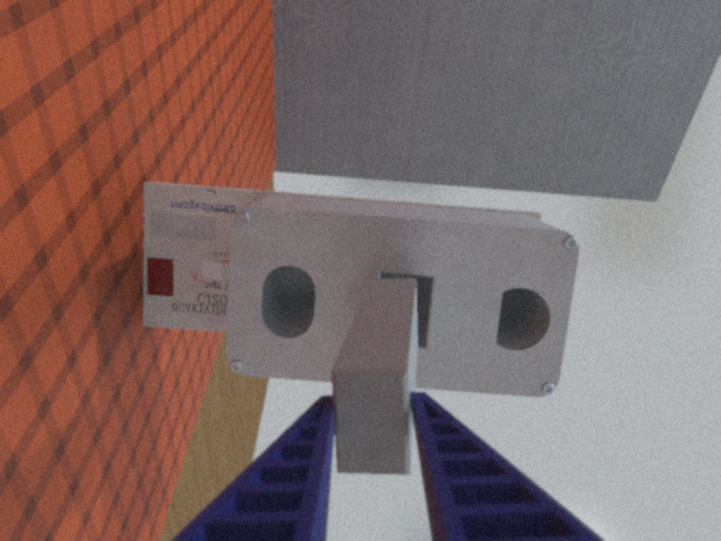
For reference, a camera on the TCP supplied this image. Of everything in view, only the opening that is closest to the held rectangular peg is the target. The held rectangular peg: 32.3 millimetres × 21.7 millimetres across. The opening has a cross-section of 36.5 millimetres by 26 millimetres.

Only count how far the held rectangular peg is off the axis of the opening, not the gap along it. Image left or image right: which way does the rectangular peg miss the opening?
Image left
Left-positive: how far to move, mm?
-4.1 mm
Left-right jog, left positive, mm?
-4.1 mm
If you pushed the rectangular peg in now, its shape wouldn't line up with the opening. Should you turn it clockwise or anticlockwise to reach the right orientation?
Turn it clockwise.
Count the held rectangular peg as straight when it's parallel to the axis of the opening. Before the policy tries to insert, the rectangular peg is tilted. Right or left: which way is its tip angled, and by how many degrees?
Right, 6 degrees
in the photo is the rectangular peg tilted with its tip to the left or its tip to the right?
right
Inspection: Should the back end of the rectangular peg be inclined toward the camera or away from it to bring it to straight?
The back end should be inclined 2° away from the camera.
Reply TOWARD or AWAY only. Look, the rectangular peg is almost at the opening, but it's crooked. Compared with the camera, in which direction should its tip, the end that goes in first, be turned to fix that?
TOWARD
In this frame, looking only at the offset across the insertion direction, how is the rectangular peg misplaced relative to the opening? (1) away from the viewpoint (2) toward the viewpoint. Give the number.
2
